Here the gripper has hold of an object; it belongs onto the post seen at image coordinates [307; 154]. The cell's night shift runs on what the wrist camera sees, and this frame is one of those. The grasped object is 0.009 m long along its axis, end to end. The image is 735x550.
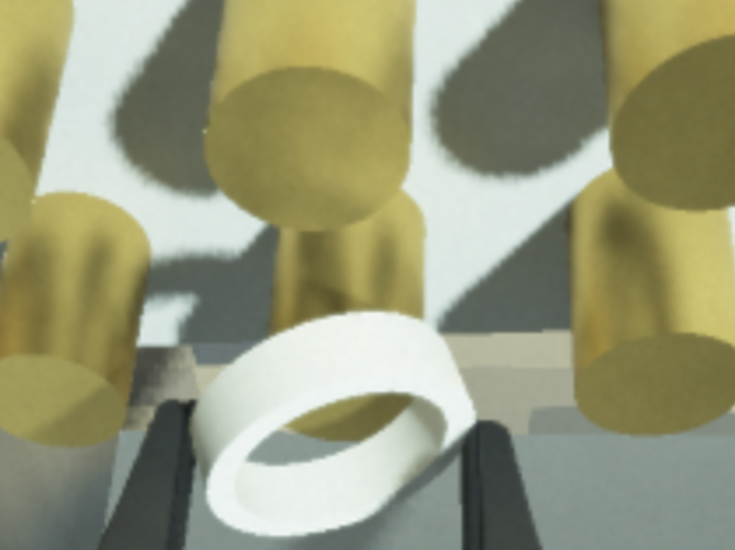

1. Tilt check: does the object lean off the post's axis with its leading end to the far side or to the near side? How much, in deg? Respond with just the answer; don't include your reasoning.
near side, 1 deg
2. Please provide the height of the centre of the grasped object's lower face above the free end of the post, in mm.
10.9 mm
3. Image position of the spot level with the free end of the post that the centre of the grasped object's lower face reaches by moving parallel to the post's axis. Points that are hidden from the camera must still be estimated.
(324, 334)
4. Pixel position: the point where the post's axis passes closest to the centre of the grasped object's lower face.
(300, 230)
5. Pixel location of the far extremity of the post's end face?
(302, 230)
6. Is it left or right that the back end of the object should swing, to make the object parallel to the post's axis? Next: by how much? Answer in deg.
left, 20 deg
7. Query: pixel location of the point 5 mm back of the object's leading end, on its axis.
(331, 435)
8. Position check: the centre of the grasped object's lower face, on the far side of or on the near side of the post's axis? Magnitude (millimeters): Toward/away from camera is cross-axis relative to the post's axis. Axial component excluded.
far side, 29.4 mm
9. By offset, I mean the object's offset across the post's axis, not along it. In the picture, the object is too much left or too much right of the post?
Too much right
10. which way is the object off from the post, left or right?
right
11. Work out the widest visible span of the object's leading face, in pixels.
272 px
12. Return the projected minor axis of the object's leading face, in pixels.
147 px
